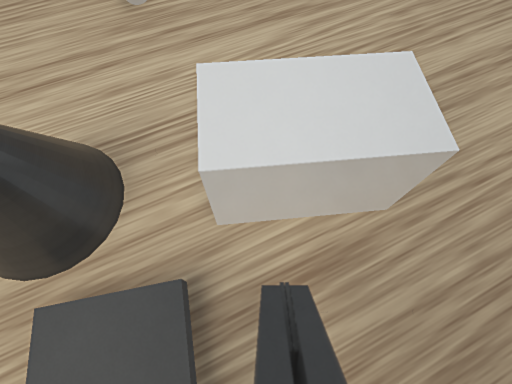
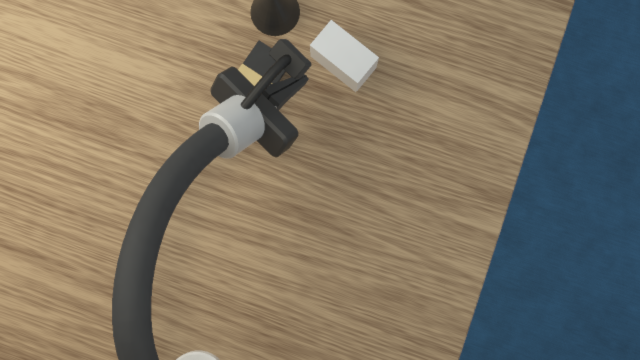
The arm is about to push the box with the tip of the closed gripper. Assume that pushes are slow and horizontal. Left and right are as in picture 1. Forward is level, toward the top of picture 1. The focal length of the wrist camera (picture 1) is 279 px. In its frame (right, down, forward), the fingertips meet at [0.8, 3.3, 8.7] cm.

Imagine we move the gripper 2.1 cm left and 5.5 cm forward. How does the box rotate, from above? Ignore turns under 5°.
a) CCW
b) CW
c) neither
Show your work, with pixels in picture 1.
The push goes from [282, 298] to [224, 148].
In picture 1, it goes mostly up.
The center of mass is at [304, 146]. Projected to the push's height, it's at [312, 123].
The push's line passes left of the center of mass.
Pushing up, left of the center of mass, turns it clockwise.
Answer: b

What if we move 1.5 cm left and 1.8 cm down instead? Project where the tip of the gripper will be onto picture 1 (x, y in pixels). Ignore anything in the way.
[235, 303]

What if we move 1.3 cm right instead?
[323, 299]
